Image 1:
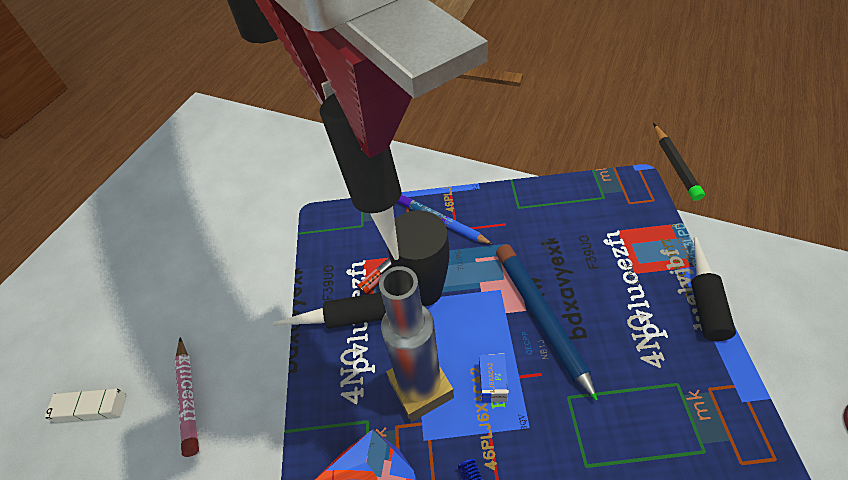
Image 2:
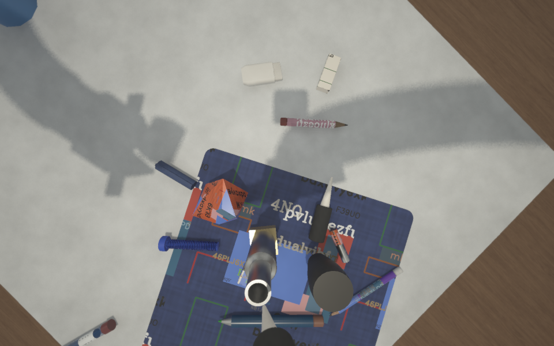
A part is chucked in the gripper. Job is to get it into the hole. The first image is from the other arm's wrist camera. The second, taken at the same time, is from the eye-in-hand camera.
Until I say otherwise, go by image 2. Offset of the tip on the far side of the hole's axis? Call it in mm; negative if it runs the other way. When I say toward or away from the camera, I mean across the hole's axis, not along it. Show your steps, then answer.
Image 2: tip at (264, 306), hole at (257, 292)
Image 1: tip at (396, 257), hole at (398, 282)
Let g be the gap along the axis, d the offset away from image 2's camera, and s the offset to the right in image 2
s ≈ 4.9 mm
In image 2 it looks 7.6 mm out along the axis: 0.45 g + 0.89 d - 0.03 s = 7.6
In image 1 it looks 1.5 mm across the axis (right is positive): 0.99 d - 0.11 s = 1.5
Solving: g = 13.1 mm, d = 2.1 mm
=> 2.1
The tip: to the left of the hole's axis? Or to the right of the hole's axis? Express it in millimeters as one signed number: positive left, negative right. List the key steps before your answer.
Tip at (264, 306), hole at (257, 292)
Gap along the axis ≈ 13.0 mm
Pushed straight in, it lands at (264, 296)
Its miss has a component of 7.0 px right
Scale that way ≈ 1.43 px/mm
Offset = 7.0 / 1.43 = 4.9 mm
=> -4.9
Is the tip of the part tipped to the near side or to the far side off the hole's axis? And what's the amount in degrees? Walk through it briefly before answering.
If it were straight, the part would be seen about 29° from end-on
It's seen about 27° from end-on
Its rear end leans 29 - 27 = 2° to the near side, so its tip points to the far side
=> far side, 2°
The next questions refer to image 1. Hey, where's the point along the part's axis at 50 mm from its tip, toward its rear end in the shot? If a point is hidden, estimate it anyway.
(370, 175)
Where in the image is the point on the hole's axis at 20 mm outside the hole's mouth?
(393, 259)
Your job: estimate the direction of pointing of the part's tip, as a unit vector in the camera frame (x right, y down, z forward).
[0.16, 0.67, 0.72]
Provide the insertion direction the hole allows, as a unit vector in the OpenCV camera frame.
[0.06, 0.60, 0.80]
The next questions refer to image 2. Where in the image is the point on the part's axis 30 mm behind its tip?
(270, 336)
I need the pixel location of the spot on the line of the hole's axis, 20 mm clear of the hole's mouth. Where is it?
(256, 309)
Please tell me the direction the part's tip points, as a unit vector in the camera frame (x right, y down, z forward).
[-0.17, 0.06, 0.98]
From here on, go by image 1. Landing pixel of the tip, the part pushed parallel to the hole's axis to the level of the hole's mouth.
(399, 273)
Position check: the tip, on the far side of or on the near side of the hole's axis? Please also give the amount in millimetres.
far side, 5.1 mm
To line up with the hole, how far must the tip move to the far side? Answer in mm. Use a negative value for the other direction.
-5.1
